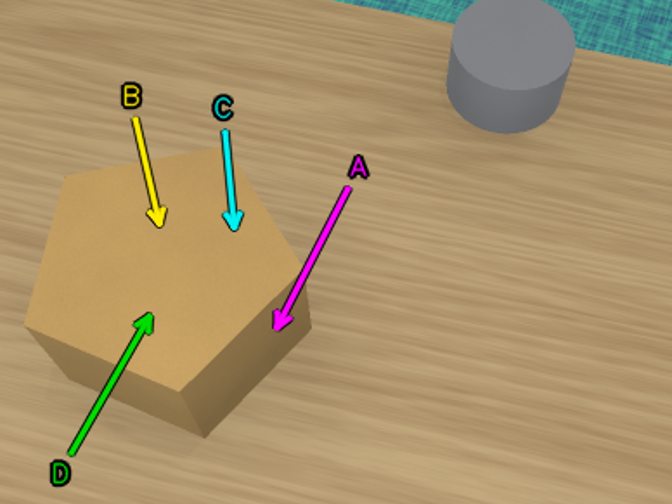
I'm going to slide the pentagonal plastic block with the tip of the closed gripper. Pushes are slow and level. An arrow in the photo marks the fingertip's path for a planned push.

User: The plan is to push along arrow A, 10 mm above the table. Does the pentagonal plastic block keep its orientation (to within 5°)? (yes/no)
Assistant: no

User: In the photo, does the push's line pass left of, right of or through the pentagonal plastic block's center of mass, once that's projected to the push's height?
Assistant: Right of it

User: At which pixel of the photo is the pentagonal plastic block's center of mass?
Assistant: (174, 289)

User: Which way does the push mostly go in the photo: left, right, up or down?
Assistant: down
